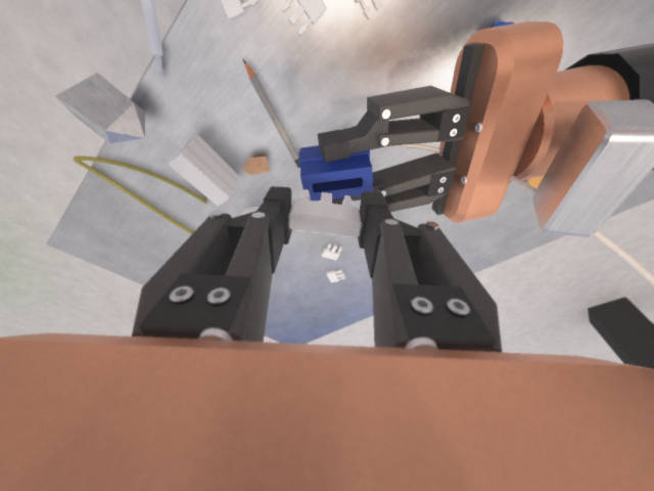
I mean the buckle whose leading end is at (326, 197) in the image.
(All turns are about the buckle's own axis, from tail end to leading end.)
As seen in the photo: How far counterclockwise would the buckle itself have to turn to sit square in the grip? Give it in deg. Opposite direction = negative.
5

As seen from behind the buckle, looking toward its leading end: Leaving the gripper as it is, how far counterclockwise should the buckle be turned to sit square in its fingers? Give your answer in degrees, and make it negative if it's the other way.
5

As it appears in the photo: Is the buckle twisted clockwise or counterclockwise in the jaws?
clockwise
